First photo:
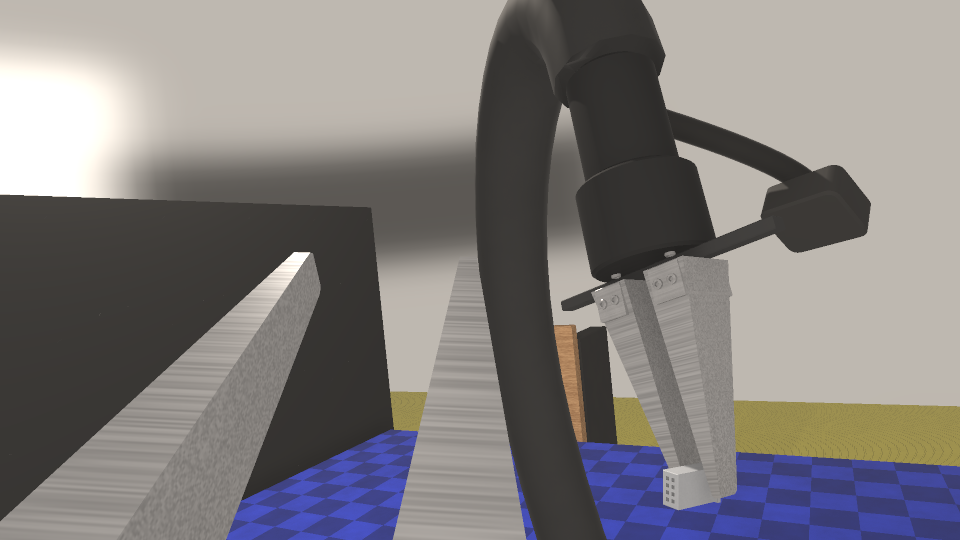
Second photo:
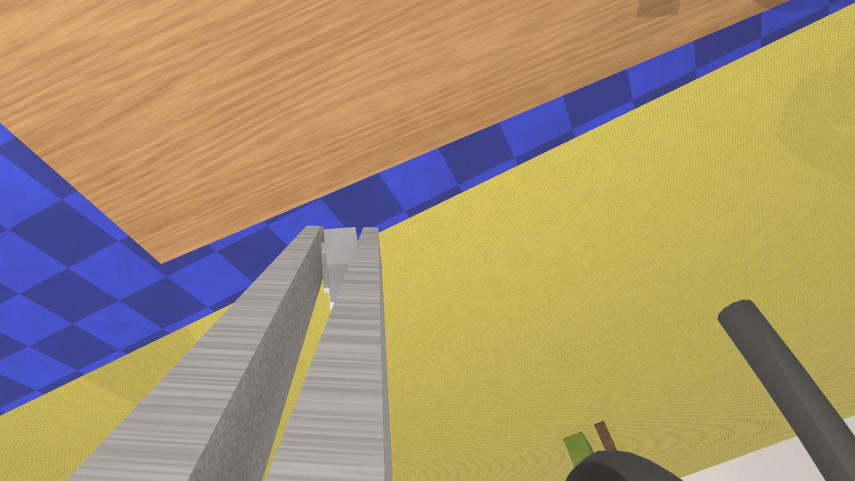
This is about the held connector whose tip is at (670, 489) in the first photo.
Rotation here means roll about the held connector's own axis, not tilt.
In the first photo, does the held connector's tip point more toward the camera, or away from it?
toward
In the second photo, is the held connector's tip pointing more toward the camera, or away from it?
away
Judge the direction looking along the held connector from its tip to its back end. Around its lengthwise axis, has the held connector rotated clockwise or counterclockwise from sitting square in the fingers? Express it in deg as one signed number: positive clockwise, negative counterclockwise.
16.6
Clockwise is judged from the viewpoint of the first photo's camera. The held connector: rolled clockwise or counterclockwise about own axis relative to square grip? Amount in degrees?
16.6° clockwise
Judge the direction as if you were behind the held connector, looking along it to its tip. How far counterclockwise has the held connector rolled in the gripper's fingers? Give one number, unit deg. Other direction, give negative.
16.6
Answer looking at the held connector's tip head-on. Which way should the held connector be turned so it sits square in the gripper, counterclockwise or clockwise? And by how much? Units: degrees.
16.6° counterclockwise
